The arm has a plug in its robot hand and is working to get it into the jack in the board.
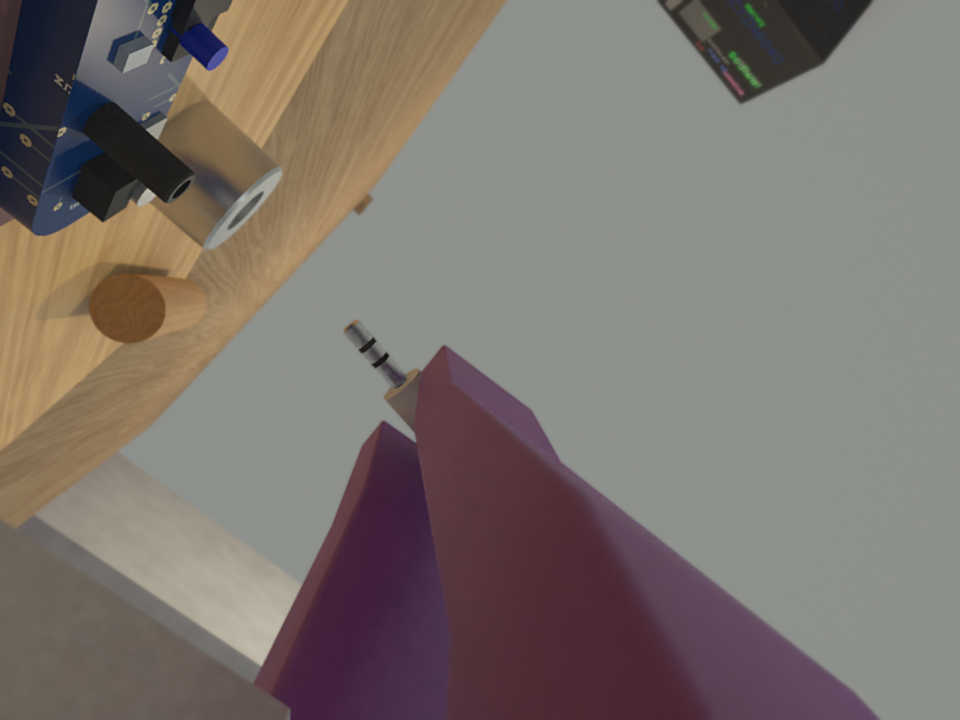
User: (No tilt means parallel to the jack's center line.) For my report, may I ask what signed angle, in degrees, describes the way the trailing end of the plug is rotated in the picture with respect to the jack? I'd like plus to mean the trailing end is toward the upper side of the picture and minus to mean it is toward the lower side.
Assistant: -7°

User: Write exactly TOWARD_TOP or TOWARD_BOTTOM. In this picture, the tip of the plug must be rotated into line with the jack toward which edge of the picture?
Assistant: TOWARD_BOTTOM

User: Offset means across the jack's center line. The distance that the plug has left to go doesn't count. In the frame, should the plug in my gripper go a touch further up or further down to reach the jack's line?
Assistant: down
